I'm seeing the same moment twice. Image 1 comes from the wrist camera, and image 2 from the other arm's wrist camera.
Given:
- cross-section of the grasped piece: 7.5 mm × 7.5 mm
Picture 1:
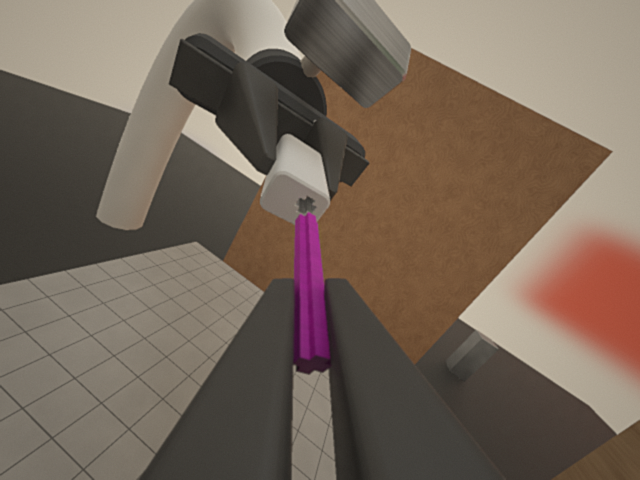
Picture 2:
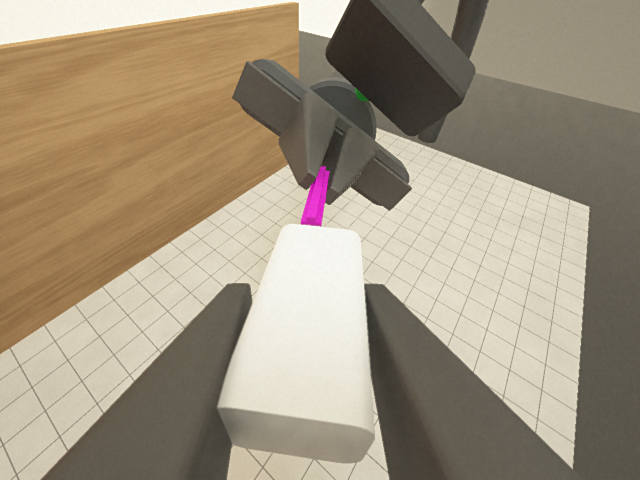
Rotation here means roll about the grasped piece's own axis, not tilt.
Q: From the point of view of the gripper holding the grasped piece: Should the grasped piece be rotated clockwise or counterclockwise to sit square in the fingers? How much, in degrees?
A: Counterclockwise, 31°
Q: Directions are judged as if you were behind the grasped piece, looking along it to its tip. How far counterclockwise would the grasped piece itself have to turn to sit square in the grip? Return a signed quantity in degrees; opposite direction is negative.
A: 31
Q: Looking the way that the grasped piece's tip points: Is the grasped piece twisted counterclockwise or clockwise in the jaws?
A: Clockwise
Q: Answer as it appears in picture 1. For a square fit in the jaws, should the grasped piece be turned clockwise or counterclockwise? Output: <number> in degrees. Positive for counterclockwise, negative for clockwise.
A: 31
